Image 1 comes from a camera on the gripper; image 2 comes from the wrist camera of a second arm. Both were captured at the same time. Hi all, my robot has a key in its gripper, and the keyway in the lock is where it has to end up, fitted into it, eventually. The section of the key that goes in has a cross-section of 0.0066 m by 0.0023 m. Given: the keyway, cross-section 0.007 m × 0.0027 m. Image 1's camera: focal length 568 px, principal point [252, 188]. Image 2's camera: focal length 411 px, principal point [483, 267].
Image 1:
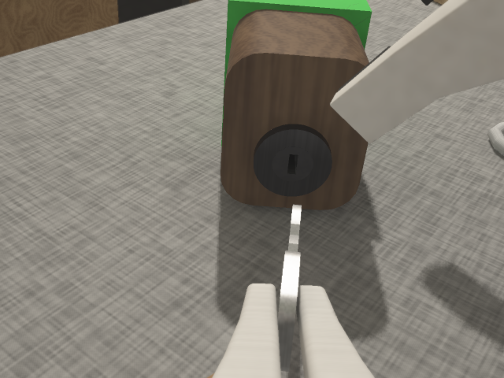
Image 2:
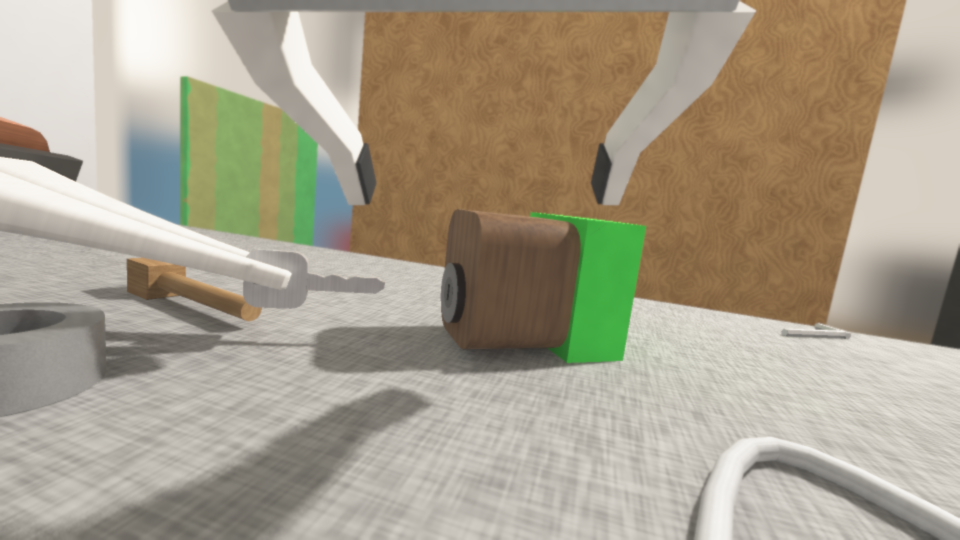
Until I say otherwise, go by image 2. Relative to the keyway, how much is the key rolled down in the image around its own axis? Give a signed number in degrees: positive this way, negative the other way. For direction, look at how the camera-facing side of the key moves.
-2
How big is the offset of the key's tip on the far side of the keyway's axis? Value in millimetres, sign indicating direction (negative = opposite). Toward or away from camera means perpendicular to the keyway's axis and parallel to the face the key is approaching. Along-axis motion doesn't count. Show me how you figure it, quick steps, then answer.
Image 2: leading end at [384, 285], keyway at [448, 292]
Image 1: leading end at [296, 207], keyway at [292, 164]
Let g be the gap along the axis, d the offset away from image 2's camera, and s the offset downward in image 2
s ≈ -2.0 mm
In image 2 it looks 24.4 mm out along the axis: 0.96 g + 0.27 d = 24.4
In image 1 it looks 0.3 mm across the axis (right is positive): -1.0 d + 0.06 s = 0.3
Solving: g = 25.5 mm, d = -0.4 mm
So: -0.4
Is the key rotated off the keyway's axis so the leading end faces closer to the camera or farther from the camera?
closer
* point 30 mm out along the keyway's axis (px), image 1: [296, 224]
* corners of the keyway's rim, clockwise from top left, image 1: [289, 154], [298, 154], [295, 174], [287, 173]
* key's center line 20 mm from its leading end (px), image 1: [292, 256]
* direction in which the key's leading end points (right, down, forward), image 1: [0.12, -0.55, 0.83]
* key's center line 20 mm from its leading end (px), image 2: [329, 282]
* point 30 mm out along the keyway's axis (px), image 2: [372, 290]
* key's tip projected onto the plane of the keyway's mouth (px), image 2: [448, 287]
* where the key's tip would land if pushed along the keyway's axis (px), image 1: [293, 158]
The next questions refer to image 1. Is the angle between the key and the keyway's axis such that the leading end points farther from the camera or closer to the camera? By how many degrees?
1° farther
